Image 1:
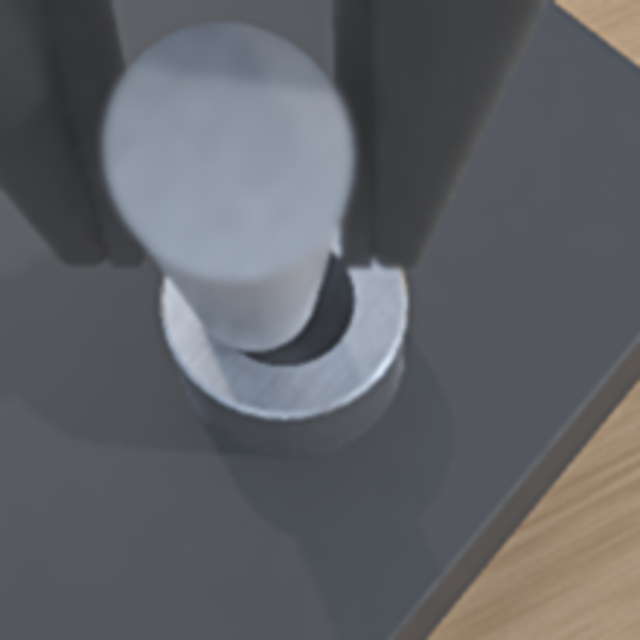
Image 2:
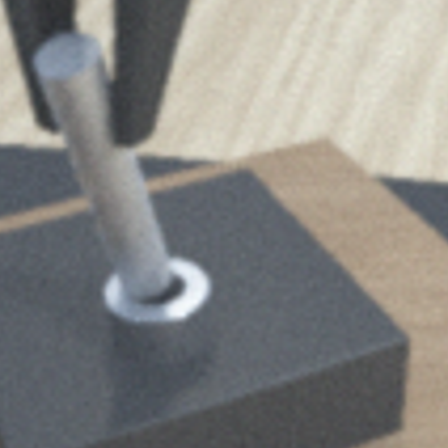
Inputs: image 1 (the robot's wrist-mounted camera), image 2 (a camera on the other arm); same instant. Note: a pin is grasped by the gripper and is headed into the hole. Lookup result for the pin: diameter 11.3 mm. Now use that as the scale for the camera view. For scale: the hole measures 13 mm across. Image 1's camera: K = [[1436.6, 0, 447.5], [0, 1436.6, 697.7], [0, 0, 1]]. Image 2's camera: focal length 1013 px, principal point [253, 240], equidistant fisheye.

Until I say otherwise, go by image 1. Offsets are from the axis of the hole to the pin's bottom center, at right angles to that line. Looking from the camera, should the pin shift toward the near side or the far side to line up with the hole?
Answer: Near side
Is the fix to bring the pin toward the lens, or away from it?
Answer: Toward the lens, 0.7 mm.
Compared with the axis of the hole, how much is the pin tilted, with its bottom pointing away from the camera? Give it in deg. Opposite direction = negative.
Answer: 19.7
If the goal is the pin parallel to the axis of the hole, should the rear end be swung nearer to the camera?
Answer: no
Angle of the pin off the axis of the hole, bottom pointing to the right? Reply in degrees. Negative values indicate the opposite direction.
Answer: -0.5
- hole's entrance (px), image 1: [284, 299]
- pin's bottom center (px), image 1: [252, 285]
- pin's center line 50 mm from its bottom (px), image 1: [237, 198]
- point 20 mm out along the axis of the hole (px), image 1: [270, 187]
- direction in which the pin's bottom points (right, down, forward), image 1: [-0.12, -0.18, 0.98]
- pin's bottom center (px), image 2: [145, 275]
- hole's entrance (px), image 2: [156, 287]
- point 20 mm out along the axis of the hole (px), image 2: [148, 206]
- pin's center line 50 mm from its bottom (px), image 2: [86, 110]
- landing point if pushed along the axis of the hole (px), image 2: [146, 283]
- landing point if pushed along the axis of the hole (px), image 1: [254, 295]
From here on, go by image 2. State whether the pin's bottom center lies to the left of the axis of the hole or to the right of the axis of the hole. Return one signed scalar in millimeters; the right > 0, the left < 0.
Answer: -2.1
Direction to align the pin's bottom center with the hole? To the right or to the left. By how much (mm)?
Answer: right, 2.1 mm
